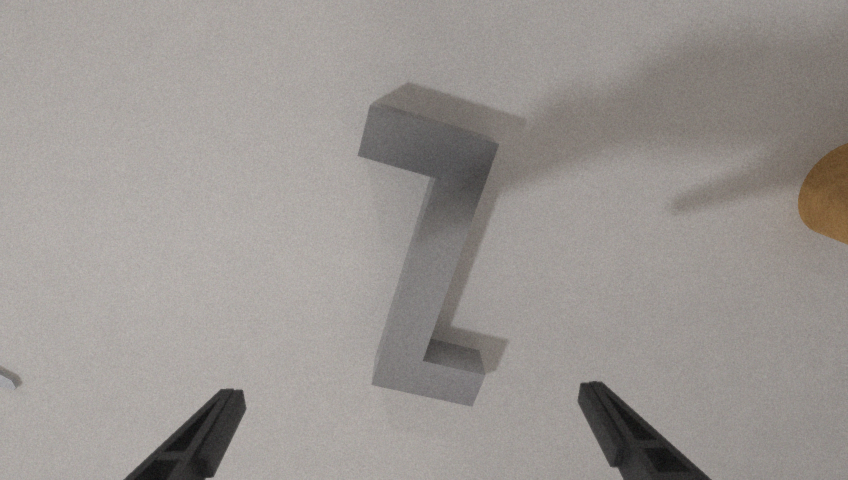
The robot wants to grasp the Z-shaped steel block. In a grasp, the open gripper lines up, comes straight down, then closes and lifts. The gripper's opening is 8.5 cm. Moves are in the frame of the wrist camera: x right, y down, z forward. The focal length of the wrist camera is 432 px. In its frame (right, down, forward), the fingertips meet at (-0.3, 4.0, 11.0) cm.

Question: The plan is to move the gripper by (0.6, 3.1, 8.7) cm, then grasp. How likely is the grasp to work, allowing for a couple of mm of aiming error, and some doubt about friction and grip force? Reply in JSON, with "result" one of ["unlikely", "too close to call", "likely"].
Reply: {"result": "unlikely"}
